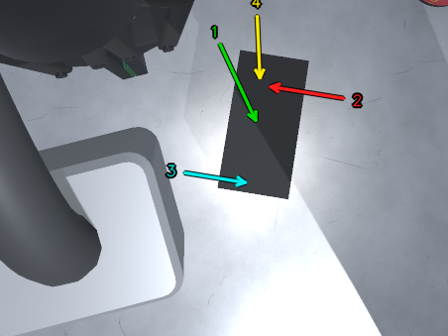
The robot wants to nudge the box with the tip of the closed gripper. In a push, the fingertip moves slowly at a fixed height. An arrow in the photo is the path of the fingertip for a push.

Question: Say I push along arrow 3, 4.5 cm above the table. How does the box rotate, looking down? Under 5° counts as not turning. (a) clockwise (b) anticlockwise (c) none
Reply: b
